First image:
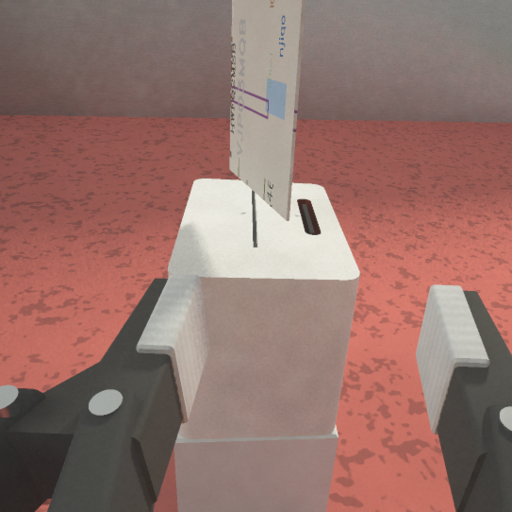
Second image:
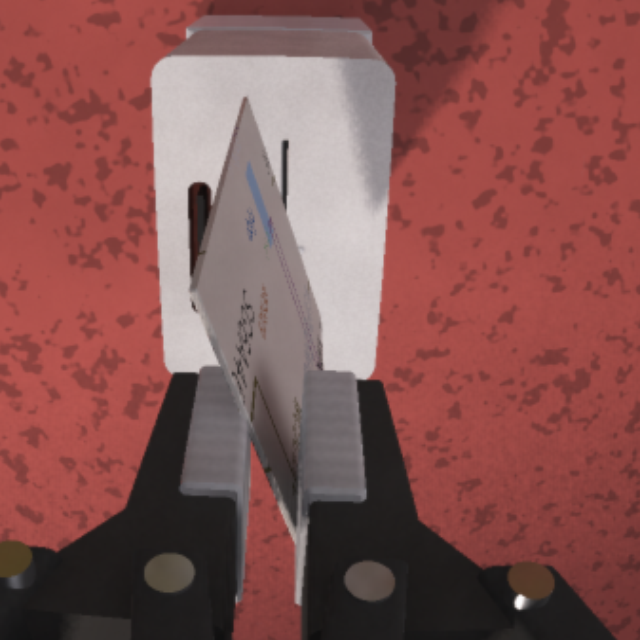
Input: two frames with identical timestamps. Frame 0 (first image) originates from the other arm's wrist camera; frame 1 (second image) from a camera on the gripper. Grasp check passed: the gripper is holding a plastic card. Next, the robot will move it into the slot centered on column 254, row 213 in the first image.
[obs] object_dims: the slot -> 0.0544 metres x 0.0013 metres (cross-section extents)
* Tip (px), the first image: (255, 191)
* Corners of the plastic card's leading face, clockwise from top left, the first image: (230, 170), (233, 170), (287, 219), (284, 219)
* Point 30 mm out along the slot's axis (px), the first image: (257, 128)
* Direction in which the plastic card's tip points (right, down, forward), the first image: [-0.09, 0.90, 0.43]
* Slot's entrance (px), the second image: (283, 251)
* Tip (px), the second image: (284, 213)
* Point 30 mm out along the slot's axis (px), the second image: (280, 306)
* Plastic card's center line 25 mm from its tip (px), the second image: (282, 263)
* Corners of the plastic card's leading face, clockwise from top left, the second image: (245, 103), (249, 102), (319, 312), (315, 313)
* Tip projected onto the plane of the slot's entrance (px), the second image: (285, 195)
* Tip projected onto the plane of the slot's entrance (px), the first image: (253, 229)

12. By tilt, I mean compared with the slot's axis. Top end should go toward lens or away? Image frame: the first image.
toward

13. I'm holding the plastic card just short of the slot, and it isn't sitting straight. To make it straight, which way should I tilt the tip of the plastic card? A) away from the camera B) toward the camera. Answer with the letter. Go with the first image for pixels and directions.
A

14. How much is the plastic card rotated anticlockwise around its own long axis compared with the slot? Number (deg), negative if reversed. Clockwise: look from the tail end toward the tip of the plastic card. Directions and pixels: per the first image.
18

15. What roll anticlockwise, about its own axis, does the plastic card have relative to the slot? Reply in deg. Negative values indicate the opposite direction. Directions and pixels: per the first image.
18

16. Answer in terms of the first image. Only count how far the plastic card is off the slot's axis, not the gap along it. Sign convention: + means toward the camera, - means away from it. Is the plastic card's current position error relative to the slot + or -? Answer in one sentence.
The error is +.

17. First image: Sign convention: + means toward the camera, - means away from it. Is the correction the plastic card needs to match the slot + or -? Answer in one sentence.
The correction is -.

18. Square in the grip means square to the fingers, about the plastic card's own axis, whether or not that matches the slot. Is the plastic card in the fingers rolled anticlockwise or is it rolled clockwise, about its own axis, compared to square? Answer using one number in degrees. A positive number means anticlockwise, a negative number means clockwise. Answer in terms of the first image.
19
